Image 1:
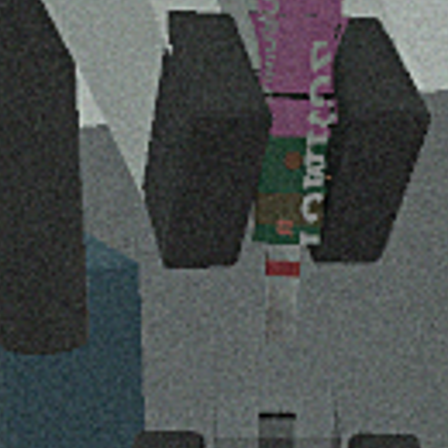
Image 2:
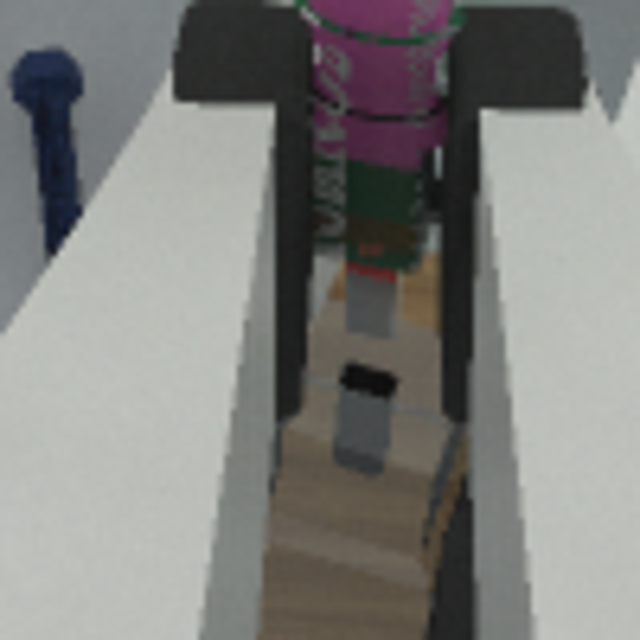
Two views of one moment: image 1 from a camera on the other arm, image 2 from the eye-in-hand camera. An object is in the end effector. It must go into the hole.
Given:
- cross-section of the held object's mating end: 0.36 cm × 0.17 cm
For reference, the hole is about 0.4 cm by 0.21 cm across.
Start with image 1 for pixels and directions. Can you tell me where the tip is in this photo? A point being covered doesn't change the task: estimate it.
(278, 339)
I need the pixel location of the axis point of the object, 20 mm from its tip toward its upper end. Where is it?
(289, 159)
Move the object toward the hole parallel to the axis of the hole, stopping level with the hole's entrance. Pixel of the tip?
(277, 411)
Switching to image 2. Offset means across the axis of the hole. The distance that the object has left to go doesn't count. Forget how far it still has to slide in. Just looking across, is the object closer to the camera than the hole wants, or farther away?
closer
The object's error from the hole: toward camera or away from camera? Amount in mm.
Toward camera, 1.0 mm.
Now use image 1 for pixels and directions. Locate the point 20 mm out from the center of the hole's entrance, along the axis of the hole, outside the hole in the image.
(279, 242)
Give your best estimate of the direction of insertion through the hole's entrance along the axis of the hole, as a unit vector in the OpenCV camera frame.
[-0.01, 0.92, 0.40]
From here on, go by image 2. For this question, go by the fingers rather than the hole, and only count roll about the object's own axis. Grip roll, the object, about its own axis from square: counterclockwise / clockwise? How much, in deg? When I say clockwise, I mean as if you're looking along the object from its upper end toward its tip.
Unclear from this view: probably between 25 degrees clockwise and 11 degrees counterclockwise. I'd look again from closer, or from another side.
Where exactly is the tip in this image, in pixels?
(371, 326)
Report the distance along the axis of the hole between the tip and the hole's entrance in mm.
8.6 mm
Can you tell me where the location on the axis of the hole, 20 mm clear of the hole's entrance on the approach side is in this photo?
(388, 221)
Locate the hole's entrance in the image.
(368, 380)
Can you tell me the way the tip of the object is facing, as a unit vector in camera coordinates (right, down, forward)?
[-0.01, 0.65, 0.76]
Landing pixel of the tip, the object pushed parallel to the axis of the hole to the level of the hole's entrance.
(363, 391)
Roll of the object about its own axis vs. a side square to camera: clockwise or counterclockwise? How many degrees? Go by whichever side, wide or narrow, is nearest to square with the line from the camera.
Unclear from this view: somewhere between 29 degrees clockwise and 6 degrees counterclockwise. A closer look or another angle would help.
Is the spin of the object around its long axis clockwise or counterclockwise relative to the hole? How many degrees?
Can't tell exactly from this view: probably between 20 degrees clockwise and 15 degrees counterclockwise. A closer look or another angle would help.
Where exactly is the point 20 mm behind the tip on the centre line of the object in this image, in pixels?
(374, 154)
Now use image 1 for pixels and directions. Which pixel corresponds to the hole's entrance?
(276, 415)
